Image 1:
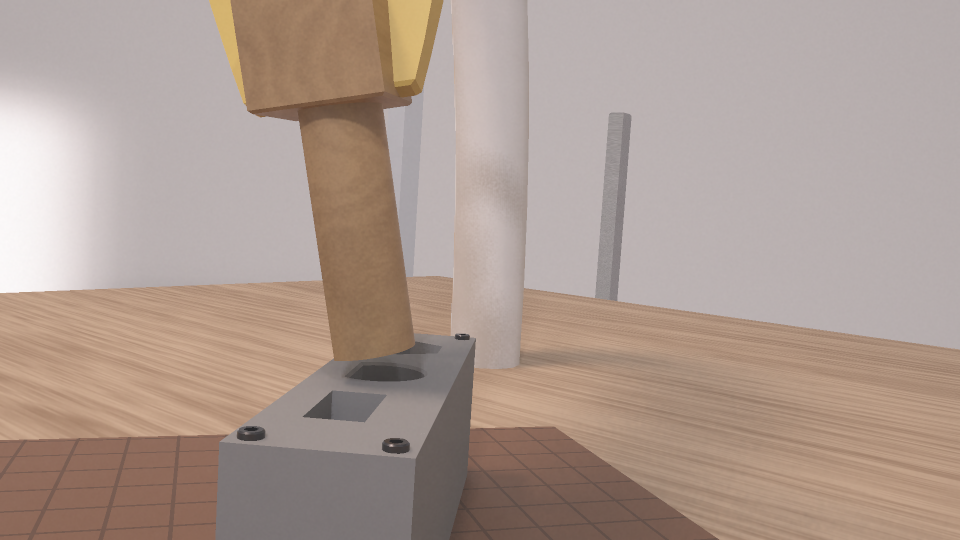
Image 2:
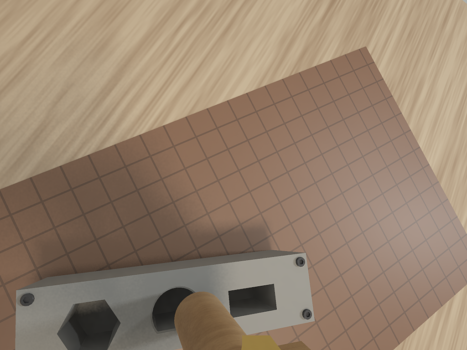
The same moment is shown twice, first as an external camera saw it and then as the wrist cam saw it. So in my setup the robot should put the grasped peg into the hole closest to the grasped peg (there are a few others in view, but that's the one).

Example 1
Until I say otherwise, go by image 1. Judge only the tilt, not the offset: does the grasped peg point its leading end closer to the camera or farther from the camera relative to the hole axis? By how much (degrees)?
0°
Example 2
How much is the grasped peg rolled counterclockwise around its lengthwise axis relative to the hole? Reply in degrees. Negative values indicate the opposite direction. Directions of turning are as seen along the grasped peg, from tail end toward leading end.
-2
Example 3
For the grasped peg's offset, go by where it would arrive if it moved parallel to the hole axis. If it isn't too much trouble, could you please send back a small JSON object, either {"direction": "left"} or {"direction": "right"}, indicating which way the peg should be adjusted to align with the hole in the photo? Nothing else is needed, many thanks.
{"direction": "right"}
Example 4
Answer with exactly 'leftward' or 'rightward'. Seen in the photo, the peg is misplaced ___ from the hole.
leftward
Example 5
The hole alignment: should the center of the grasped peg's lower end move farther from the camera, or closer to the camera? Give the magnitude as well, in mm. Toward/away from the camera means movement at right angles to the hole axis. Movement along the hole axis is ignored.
11.1 mm farther
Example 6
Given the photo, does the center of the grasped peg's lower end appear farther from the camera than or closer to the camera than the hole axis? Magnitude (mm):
11.1 mm closer
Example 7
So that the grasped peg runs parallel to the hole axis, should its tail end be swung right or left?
Right
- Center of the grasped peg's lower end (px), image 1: (369, 349)
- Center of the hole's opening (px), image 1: (380, 371)
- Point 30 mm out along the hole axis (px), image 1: (385, 282)
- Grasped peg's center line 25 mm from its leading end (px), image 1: (359, 273)
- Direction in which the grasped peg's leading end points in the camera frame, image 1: [0.13, 0.99, 0.11]
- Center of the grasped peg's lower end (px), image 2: (199, 316)
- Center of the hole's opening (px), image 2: (177, 313)
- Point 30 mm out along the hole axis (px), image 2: (184, 326)
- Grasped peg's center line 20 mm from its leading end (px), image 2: (208, 332)
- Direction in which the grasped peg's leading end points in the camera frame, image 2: [-0.33, 0.00, 0.94]
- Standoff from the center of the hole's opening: 9.1 mm
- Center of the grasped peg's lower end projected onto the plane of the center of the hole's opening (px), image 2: (196, 313)
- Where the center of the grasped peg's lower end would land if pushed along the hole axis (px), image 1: (368, 377)
